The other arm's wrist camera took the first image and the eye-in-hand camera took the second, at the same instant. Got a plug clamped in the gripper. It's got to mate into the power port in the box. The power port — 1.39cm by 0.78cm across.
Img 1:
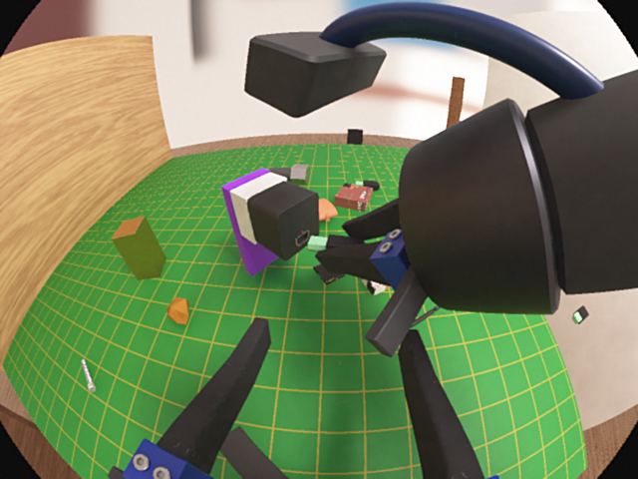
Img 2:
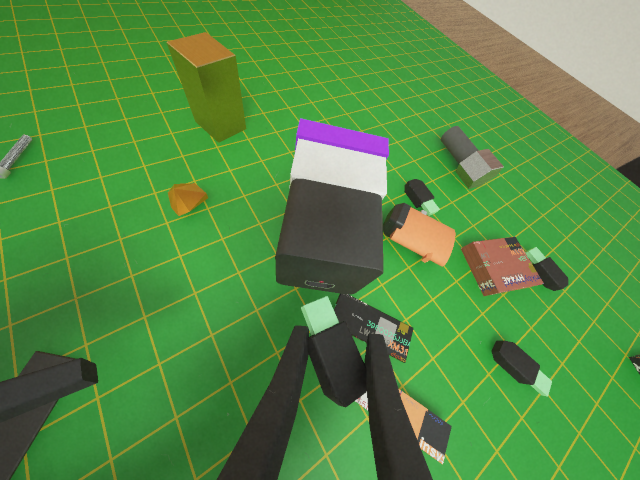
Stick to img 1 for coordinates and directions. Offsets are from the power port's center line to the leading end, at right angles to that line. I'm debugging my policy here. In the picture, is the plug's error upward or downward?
Downward
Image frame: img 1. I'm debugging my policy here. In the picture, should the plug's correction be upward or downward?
Upward
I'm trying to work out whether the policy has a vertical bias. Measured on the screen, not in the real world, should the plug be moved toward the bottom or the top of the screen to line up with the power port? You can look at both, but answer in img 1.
Top
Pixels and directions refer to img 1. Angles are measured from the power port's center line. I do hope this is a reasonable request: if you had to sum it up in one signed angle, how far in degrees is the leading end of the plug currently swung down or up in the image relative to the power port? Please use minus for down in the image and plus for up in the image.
-22°
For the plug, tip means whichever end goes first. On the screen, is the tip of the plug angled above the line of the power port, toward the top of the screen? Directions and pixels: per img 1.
No
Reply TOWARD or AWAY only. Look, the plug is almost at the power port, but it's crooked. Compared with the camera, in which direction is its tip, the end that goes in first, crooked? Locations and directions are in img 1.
TOWARD
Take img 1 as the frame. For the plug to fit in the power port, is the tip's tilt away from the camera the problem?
No
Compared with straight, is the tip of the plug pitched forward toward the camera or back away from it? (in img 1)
The tip is pitched forward toward the camera.
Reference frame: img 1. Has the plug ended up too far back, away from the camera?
No
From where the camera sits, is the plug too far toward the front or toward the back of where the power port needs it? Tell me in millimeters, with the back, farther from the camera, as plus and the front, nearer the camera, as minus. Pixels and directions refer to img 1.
-2 mm
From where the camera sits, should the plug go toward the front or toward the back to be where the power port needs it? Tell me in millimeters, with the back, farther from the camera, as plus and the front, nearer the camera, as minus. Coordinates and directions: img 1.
+2 mm
